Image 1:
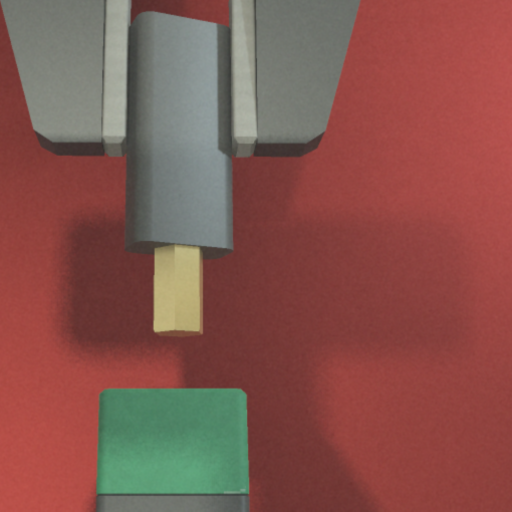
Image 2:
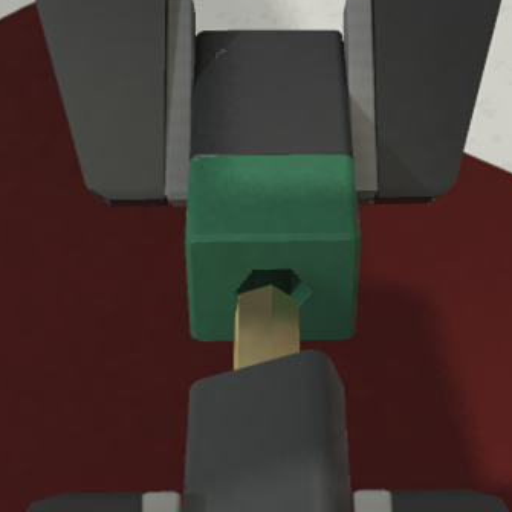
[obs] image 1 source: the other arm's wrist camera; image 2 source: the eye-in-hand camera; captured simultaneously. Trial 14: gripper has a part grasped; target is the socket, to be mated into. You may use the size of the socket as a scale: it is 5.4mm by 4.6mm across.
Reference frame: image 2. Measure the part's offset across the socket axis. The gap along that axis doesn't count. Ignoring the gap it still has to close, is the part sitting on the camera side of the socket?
Yes
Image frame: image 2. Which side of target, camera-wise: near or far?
Near.
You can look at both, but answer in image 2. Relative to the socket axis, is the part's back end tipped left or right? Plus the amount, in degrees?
0°
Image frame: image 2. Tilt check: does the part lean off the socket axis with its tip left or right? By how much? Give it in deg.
0°
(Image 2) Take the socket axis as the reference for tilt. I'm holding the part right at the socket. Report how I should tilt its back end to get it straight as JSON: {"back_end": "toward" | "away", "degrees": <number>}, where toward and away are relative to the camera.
{"back_end": "away", "degrees": 6}
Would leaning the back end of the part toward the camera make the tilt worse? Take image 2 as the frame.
Yes
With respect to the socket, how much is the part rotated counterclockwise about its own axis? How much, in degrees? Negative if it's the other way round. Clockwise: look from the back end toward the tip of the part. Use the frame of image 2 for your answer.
21
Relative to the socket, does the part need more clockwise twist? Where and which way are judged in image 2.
Yes.
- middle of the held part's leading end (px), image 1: (178, 333)
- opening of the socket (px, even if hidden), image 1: (172, 399)
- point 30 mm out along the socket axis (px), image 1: (172, 102)
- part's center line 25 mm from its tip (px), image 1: (179, 69)
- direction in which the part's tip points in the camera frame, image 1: [-0.01, 0.97, -0.26]
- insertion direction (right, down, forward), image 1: [0.00, 0.93, -0.36]
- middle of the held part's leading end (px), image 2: (266, 308)
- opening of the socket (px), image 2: (273, 292)
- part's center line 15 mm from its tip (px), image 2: (267, 487)
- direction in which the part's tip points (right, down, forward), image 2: [-0.02, -0.55, 0.83]
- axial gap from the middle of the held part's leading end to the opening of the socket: 5.0 mm
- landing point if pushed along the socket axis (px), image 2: (265, 253)
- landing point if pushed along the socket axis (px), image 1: (178, 391)
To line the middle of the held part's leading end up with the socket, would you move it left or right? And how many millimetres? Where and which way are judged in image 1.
left, 0.5 mm
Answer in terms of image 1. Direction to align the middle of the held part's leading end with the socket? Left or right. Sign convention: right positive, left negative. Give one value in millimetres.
-0.5
